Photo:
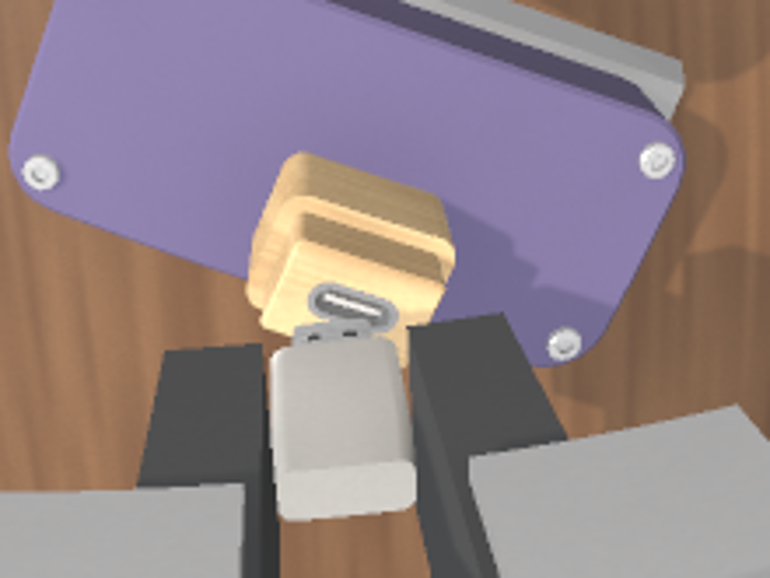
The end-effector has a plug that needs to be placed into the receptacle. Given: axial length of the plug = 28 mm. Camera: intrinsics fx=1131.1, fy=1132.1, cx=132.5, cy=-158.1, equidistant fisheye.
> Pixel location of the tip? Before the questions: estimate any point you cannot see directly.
(331, 330)
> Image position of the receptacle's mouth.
(353, 308)
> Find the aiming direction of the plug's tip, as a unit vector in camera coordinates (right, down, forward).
[0.11, -0.10, 0.99]
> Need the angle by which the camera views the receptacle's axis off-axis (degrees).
30
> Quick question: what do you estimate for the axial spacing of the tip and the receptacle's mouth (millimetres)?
6.9
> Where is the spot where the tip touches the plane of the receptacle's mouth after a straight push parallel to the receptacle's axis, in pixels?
(330, 298)
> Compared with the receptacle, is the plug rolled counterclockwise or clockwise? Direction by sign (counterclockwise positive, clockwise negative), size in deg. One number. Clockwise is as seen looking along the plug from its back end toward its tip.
26
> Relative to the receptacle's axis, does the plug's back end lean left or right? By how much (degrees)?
2 deg right
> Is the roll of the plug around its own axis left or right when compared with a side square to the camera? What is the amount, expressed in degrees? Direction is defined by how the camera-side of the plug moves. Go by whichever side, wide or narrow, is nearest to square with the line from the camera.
1 deg right
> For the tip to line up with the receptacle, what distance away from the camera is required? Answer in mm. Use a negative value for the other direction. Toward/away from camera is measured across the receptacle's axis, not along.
1.5
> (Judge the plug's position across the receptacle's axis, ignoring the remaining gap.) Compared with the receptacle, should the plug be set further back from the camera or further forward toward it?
Further back
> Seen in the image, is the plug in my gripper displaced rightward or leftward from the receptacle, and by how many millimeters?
Leftward, 2.4 mm
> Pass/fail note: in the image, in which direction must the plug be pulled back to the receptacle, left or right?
Right
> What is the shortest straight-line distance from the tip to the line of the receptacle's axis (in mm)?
2.9
